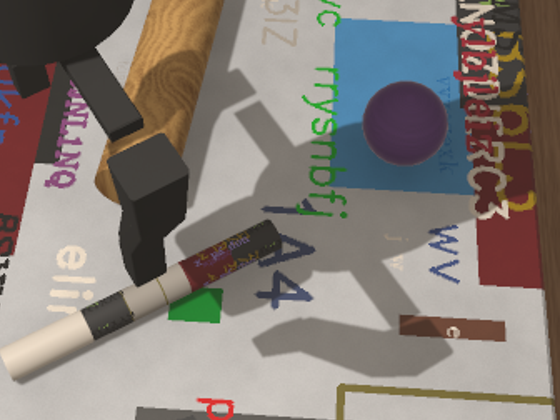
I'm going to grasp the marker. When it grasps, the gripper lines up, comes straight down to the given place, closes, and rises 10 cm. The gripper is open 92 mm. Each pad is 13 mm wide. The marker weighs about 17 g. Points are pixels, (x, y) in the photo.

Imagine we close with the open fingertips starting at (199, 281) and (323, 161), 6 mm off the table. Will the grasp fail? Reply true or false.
true
